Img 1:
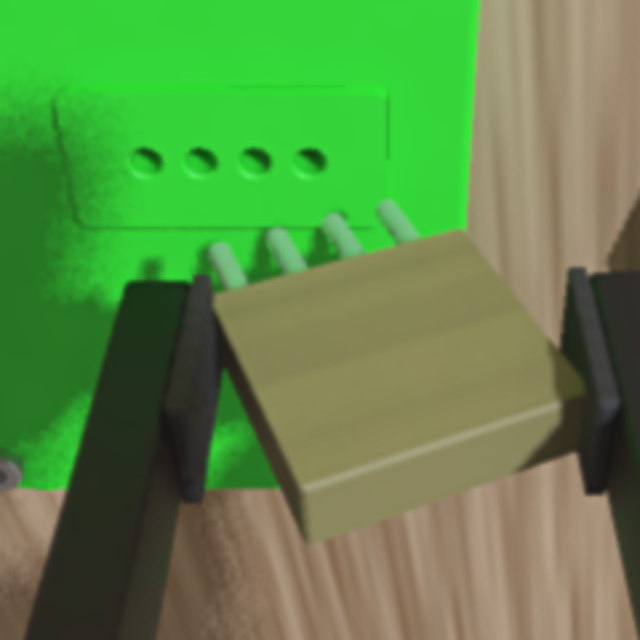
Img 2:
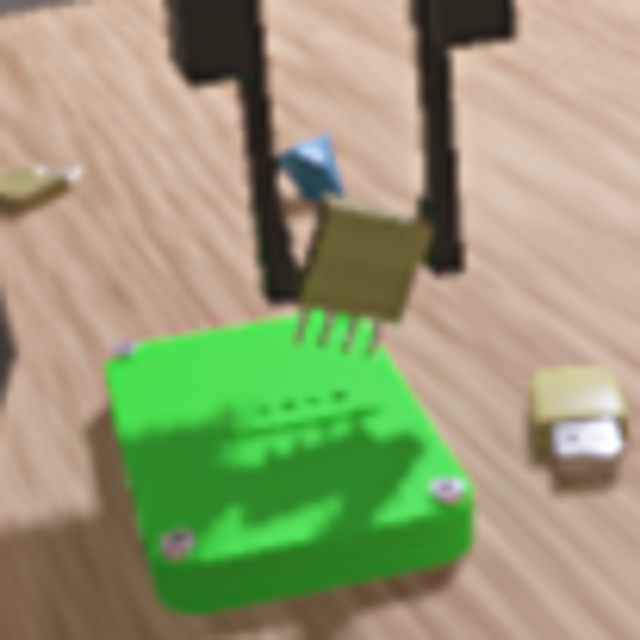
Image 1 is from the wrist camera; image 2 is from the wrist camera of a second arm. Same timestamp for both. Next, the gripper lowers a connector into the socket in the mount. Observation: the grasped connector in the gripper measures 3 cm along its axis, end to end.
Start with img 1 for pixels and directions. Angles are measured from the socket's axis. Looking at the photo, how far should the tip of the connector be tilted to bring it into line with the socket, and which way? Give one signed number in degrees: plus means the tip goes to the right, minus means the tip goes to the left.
22°

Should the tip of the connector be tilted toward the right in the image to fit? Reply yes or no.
yes

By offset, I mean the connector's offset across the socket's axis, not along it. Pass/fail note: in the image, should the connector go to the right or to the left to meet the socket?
To the left

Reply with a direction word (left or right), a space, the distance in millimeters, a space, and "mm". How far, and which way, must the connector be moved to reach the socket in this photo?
left 7.5 mm
